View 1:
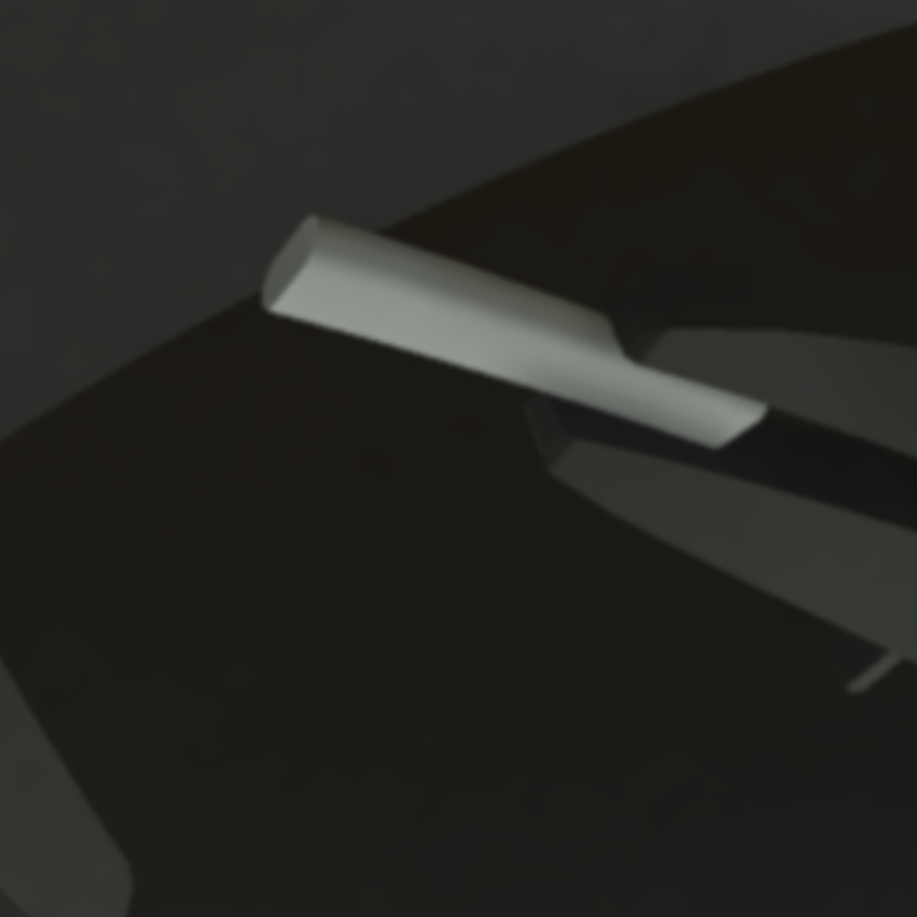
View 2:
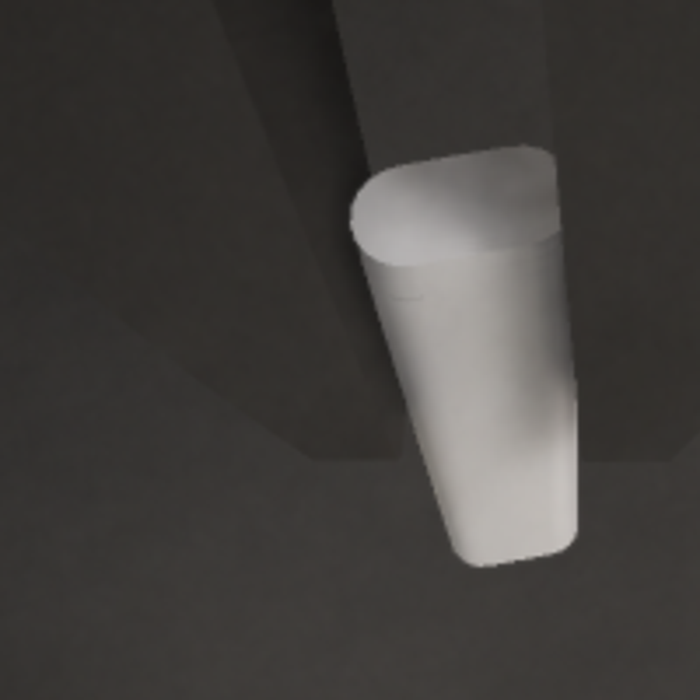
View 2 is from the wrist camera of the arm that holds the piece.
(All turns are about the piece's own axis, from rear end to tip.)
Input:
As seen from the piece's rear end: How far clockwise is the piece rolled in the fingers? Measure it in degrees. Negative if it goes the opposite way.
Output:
-12

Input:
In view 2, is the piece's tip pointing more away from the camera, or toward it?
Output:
Away

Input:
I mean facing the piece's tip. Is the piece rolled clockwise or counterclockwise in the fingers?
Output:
Clockwise
